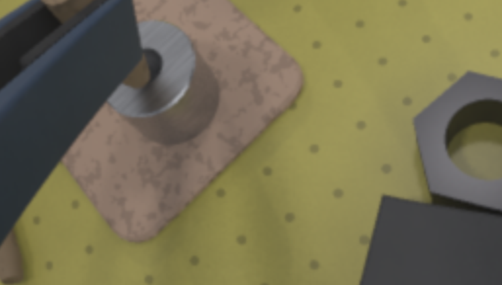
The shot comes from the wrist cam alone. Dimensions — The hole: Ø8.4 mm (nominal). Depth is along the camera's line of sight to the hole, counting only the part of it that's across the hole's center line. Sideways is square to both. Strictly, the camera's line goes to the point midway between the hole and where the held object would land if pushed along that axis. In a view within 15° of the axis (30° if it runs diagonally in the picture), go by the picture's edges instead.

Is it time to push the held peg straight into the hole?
No. Move the held peg 2.5 mm right and 2.0 mm away from the camera. Then slide it straight in.
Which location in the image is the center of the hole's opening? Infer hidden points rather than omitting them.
(144, 66)
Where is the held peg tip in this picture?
(137, 76)
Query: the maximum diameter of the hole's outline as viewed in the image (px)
40 px
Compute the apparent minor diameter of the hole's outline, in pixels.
33 px
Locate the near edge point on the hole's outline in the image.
(156, 78)
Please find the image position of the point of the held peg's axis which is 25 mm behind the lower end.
(80, 10)
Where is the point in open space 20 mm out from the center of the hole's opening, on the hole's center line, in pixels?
(101, 14)
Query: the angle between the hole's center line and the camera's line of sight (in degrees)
36°
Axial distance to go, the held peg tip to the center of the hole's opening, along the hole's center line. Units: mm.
1.7 mm
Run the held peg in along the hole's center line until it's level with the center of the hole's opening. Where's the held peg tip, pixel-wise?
(141, 80)
